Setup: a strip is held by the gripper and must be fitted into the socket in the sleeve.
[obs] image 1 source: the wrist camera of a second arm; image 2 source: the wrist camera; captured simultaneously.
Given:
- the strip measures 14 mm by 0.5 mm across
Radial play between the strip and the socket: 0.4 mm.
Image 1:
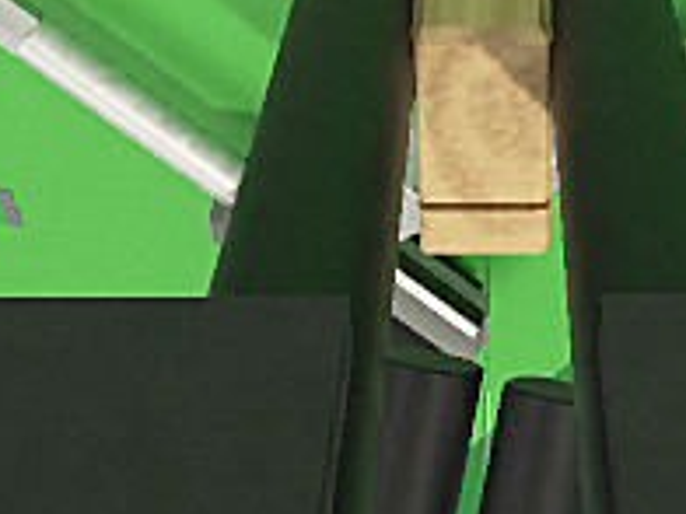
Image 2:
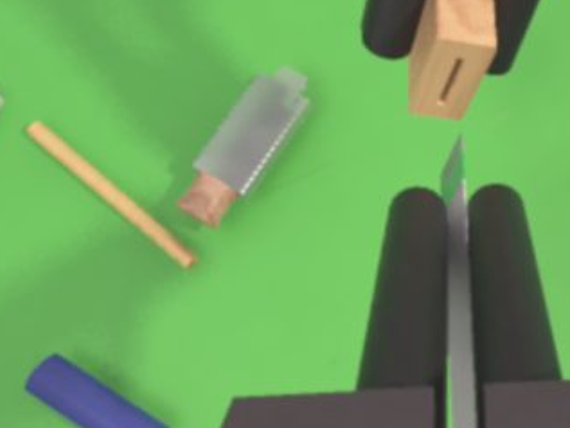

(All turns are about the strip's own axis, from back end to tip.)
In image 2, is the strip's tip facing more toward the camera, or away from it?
away
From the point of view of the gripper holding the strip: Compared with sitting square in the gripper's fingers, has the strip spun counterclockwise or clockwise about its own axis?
clockwise
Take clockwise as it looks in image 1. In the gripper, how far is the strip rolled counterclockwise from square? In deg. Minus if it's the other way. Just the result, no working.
18
